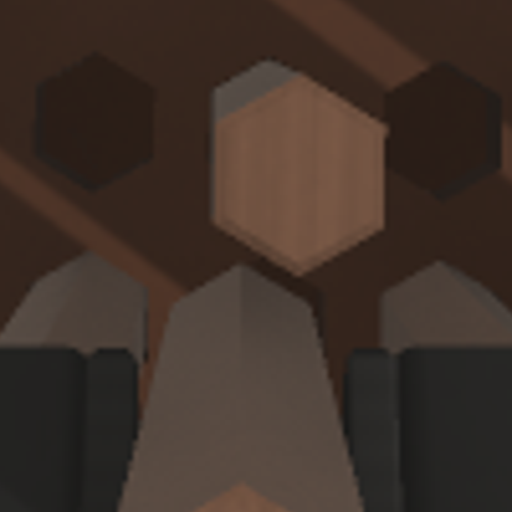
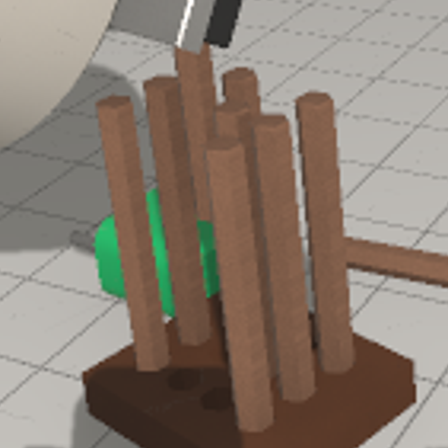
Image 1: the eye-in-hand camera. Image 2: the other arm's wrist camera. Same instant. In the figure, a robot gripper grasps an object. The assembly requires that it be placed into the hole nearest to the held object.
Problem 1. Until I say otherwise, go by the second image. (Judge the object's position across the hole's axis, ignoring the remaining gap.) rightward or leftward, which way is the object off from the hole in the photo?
rightward

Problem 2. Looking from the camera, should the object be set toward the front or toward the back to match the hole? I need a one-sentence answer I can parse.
It should be set toward the front.

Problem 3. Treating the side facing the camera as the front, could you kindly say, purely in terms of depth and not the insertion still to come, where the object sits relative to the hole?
Behind it
